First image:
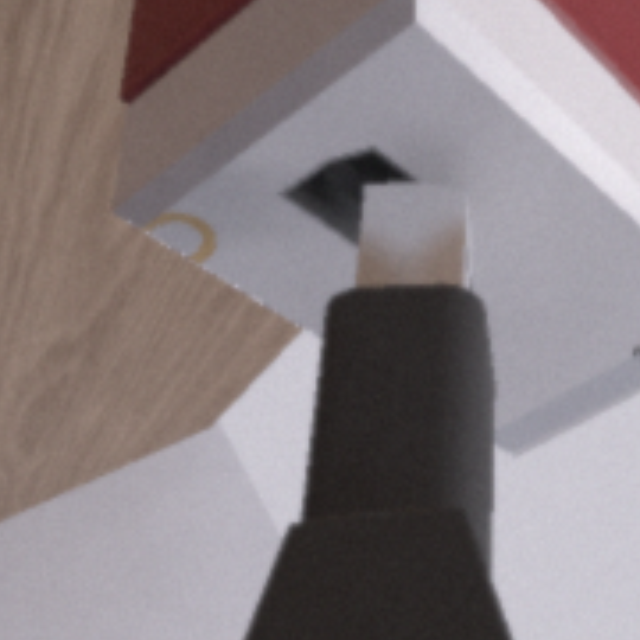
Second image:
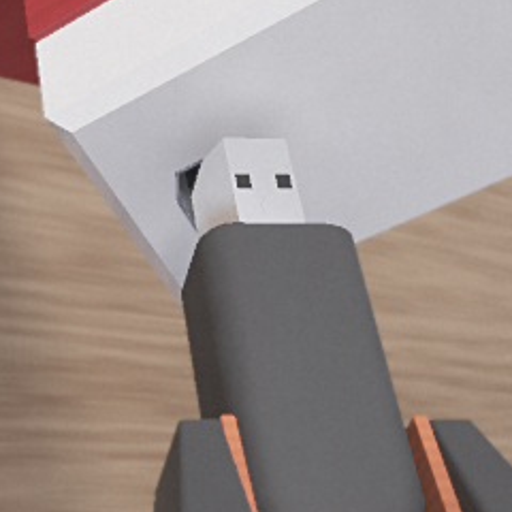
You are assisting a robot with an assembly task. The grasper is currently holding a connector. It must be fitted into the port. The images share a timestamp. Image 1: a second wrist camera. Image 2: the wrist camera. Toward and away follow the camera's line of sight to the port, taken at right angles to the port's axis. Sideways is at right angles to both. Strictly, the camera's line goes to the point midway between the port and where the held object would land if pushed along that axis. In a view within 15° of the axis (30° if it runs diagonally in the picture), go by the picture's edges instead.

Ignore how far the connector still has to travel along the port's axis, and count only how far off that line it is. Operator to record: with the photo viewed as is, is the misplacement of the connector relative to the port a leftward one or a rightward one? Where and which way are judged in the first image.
Rightward

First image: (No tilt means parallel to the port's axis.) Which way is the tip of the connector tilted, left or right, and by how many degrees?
Right, 5 degrees

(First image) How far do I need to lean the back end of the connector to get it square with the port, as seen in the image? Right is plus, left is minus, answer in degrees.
5°
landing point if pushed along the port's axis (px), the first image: [421, 194]
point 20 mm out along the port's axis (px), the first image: [366, 409]
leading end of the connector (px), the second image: [242, 166]
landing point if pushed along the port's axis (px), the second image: [238, 148]
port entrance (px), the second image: [225, 185]
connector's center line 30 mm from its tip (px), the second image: [299, 434]
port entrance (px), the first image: [363, 198]
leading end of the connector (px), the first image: [422, 219]
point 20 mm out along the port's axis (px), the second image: [263, 336]

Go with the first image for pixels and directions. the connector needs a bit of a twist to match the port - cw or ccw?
ccw

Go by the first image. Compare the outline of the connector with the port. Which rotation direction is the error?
Clockwise
